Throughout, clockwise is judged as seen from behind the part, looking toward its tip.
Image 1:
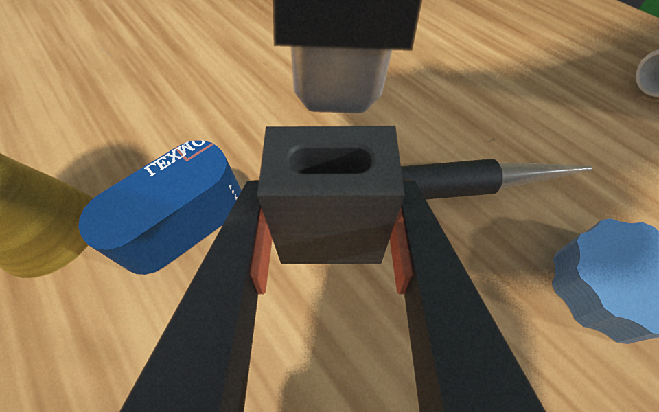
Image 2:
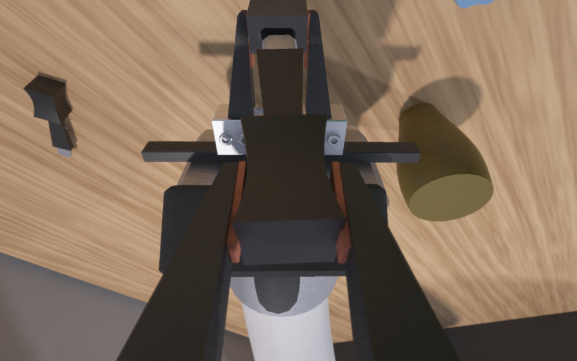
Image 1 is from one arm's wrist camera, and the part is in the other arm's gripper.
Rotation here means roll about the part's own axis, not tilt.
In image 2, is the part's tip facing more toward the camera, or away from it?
Away

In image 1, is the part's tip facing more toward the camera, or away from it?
Away
